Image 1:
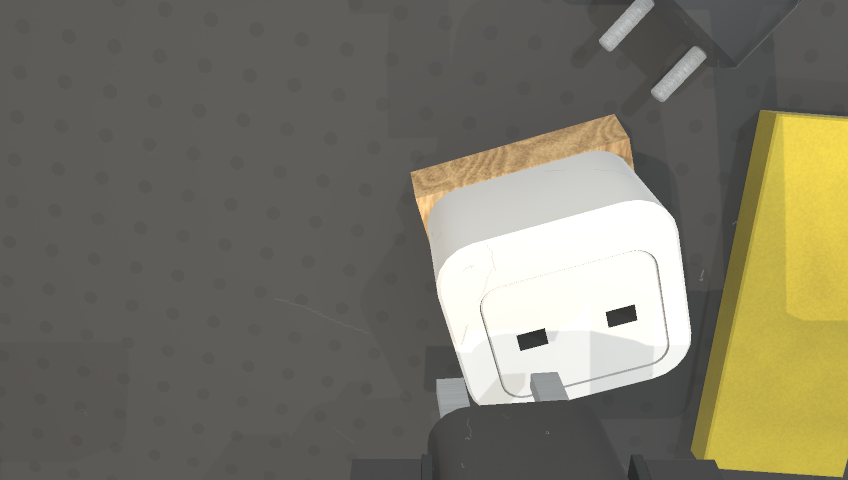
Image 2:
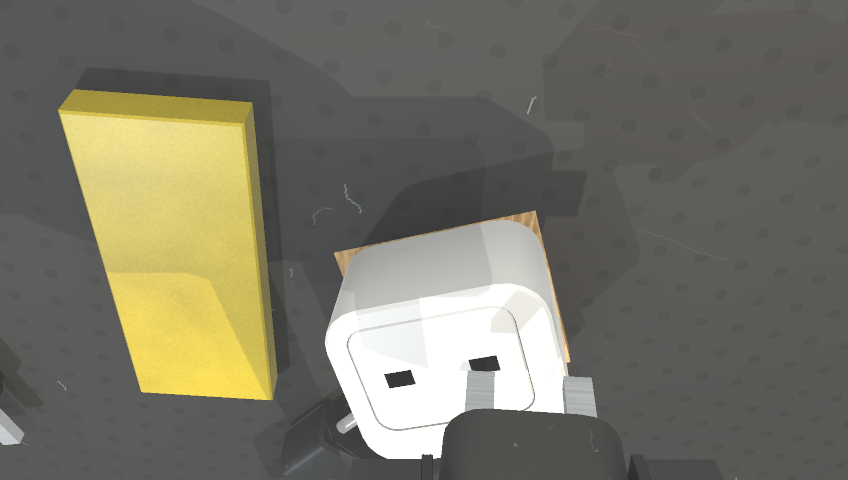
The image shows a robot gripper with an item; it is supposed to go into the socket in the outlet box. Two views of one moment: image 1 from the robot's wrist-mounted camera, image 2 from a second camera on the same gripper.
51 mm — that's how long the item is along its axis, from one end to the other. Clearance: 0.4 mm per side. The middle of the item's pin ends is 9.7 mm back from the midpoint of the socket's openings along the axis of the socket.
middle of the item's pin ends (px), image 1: (496, 381)
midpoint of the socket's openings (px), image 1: (576, 327)
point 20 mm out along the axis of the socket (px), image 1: (599, 380)
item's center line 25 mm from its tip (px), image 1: (518, 456)
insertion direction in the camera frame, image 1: [-0.05, -0.46, 0.89]
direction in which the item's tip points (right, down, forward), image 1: [-0.08, -0.44, 0.90]
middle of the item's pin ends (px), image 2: (528, 379)
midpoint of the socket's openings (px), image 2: (441, 372)
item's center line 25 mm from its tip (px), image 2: (531, 462)
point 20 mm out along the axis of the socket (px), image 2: (436, 429)
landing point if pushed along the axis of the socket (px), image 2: (526, 352)
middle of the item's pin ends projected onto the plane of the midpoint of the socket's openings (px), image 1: (490, 356)

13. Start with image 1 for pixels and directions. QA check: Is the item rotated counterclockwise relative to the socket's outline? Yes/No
No

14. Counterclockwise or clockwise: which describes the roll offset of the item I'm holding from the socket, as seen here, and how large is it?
Clockwise, 15°.

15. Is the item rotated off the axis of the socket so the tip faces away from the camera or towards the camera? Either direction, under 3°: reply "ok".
ok

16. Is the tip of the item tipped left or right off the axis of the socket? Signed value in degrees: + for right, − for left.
-2

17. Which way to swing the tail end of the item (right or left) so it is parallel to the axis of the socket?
left

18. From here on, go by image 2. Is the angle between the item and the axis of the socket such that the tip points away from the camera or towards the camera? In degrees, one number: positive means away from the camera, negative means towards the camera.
-2

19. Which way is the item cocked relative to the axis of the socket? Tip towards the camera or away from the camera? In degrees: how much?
towards, 2°

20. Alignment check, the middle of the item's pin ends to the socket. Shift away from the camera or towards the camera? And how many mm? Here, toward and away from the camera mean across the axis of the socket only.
away, 7 mm

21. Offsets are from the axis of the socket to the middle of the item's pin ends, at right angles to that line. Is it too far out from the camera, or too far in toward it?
Too far in toward the camera, 7 mm.

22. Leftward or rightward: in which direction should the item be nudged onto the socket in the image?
Leftward

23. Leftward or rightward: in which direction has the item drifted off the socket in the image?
Rightward
